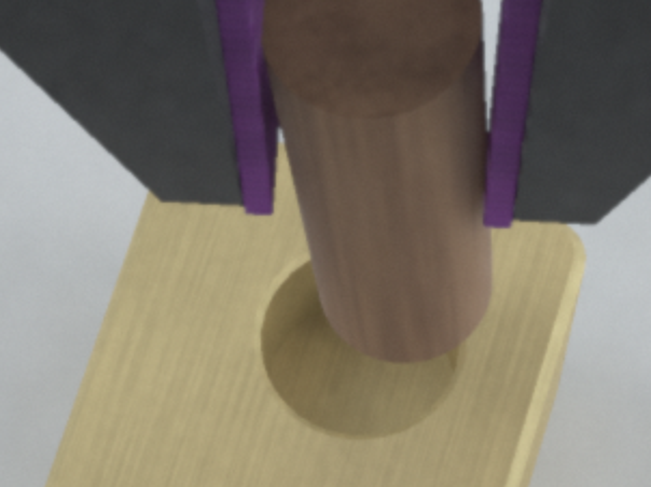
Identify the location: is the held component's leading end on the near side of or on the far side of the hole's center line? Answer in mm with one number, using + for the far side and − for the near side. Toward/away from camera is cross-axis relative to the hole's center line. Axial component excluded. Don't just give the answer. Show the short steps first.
Leading end at [405, 280], hole at [360, 337]
Gap along the axis ≈ 12.0 mm
Pushed straight in, it lands at [403, 342]
Its miss has a component of 4.6 px to the near side
Scale that way ≈ 12.76 px/mm
Offset = 4.6 / 12.76 = 0.4 mm
So: -0.4

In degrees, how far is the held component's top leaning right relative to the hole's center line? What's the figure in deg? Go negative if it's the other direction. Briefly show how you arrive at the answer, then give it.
Leading end at [405, 280]
30 mm back along its center line: [378, 77]
If it were straight, that would be at [411, 78]
The difference has a component of 32.4 px left
At about 17.75 px/mm, that's 32.4 / 17.75 = 1.8 mm
Its top leans asin(1.8 / 30) = 3° that way, so its leading end points right
So: -3
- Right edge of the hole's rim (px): [460, 337]
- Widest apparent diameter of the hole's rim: 200 px
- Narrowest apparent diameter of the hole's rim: 187 px
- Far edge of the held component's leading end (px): [405, 199]
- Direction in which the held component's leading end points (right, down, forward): [0.06, 0.23, 0.97]
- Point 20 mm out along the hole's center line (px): [357, 229]
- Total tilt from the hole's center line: 3 degrees
